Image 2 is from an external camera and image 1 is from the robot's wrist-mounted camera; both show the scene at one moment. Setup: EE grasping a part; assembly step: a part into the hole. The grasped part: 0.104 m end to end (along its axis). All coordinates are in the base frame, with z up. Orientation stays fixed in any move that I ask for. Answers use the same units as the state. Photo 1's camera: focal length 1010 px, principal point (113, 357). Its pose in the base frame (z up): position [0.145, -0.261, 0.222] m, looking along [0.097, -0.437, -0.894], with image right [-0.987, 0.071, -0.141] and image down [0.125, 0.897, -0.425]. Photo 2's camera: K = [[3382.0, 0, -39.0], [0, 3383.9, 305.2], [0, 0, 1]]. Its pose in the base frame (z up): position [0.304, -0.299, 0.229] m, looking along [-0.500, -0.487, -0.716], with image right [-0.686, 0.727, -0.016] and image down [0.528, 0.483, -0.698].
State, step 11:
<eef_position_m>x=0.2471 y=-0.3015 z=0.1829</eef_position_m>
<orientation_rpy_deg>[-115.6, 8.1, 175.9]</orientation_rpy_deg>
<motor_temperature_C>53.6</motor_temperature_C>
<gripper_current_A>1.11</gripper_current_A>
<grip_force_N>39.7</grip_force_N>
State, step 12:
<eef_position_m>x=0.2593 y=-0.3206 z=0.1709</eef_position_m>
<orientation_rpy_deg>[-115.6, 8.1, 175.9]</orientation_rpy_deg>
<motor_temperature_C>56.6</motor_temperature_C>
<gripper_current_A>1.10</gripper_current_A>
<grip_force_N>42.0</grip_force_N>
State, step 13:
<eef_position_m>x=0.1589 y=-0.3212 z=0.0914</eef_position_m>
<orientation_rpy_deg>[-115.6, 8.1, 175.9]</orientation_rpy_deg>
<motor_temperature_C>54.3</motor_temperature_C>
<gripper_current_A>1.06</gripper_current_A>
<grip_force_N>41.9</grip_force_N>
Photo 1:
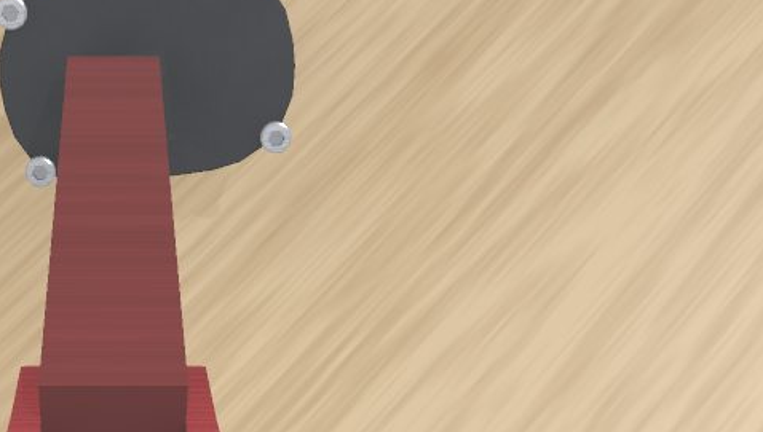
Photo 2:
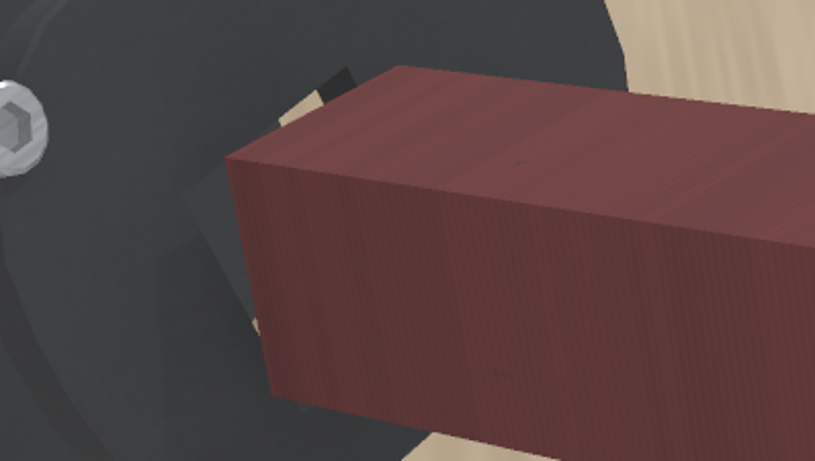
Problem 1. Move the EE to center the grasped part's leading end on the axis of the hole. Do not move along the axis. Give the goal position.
x=0.1566 y=-0.3202 z=0.0902

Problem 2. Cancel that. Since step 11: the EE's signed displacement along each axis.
x=-0.0882 y=-0.0197 z=-0.0915

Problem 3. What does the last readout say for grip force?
41.9 N
